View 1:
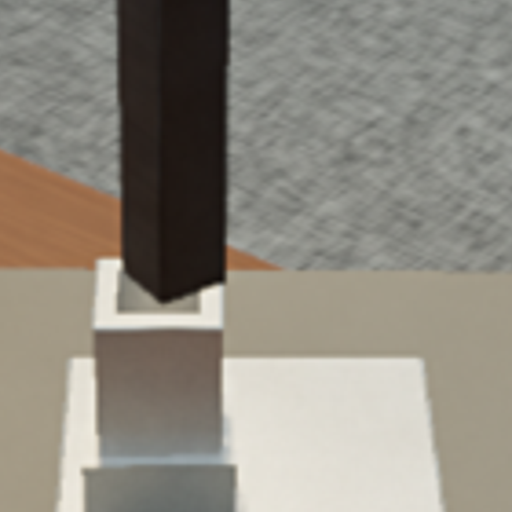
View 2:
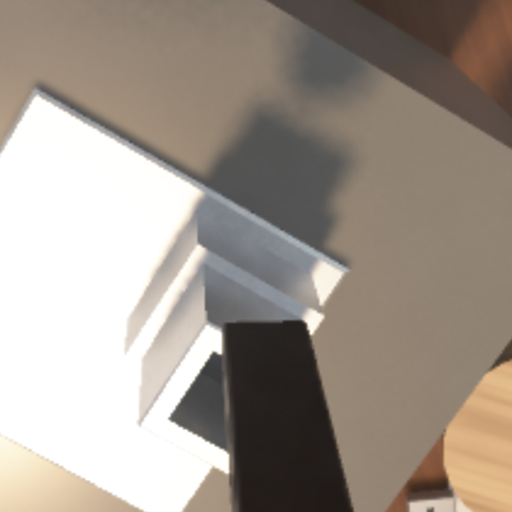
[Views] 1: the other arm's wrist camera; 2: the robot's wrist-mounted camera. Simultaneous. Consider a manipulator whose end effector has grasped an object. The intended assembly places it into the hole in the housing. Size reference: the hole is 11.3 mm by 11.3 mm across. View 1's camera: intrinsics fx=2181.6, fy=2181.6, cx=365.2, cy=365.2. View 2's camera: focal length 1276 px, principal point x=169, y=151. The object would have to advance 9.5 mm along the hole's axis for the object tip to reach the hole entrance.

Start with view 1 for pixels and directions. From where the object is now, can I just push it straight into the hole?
No. Turn the object 32.9 degrees clockwise, as seen from its tail end. Move the object 2.0 mm to the left and 11.1 mm away from the viewer. Then push it straight in.

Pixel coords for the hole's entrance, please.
x=159, y=291

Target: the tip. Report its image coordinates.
x=174, y=275

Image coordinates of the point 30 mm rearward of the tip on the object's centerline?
x=173, y=61

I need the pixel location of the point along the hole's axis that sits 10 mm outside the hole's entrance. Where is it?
x=158, y=226

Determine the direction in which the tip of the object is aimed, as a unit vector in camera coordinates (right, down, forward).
[-0.05, 0.82, 0.57]

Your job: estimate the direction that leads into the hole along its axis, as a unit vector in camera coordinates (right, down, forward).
[-0.05, 0.82, 0.57]

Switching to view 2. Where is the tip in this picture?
x=265, y=361

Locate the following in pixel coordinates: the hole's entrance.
x=228, y=406

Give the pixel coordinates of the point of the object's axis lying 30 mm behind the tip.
x=285, y=494

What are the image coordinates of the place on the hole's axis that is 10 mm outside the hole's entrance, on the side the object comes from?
x=231, y=444

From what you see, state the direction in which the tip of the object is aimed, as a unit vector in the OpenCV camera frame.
[0.01, -0.26, 0.97]

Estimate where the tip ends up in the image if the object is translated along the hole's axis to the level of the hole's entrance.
x=260, y=328

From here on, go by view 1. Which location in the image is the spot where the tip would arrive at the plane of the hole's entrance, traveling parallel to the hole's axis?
x=174, y=338

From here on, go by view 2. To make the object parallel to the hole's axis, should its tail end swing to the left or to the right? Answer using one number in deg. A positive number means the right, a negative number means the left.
0.0

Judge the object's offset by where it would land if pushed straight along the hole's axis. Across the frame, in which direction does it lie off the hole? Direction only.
right

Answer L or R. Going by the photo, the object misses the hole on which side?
R
